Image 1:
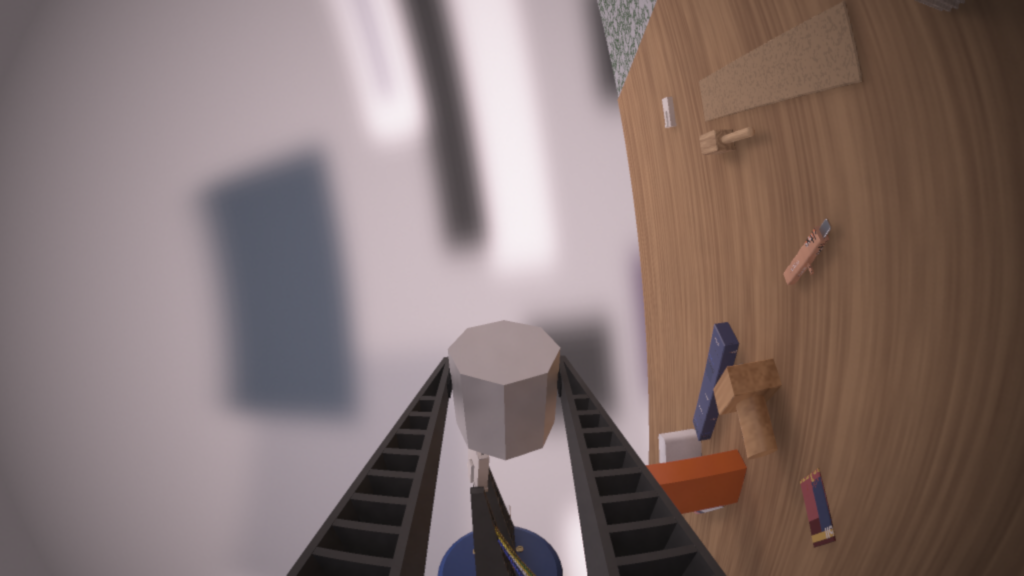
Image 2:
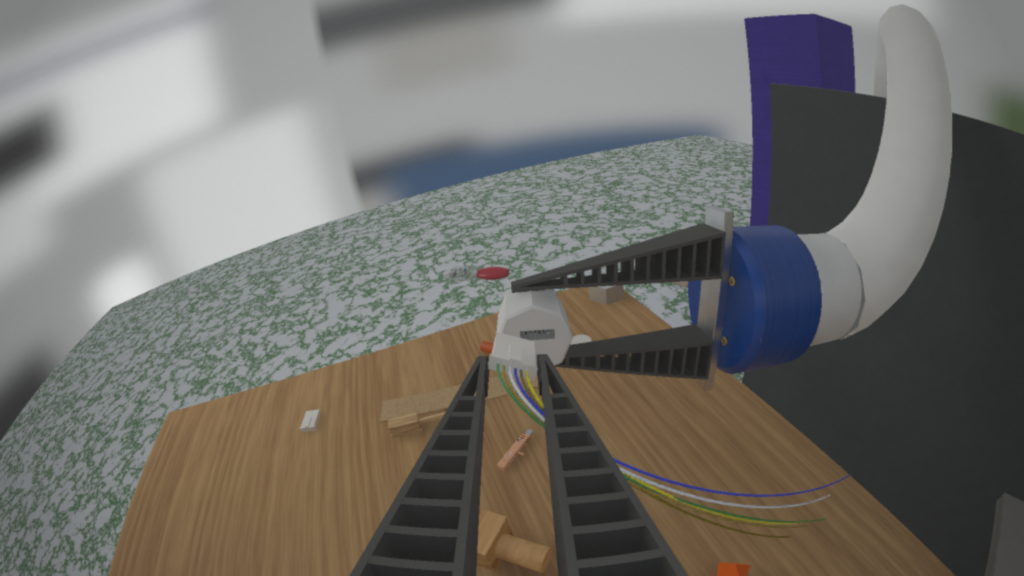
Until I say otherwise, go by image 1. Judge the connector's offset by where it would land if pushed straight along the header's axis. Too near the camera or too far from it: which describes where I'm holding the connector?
Too far from it.

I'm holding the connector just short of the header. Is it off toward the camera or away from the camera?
It's off away from the camera.

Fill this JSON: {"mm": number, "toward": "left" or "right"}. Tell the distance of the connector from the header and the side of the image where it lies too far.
{"mm": 7.1, "toward": "left"}

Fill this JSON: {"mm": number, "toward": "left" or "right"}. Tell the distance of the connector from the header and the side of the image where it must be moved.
{"mm": 7.1, "toward": "right"}

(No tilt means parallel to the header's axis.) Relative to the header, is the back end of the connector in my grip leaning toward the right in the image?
No

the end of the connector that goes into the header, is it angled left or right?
right

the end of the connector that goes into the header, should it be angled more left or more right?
left
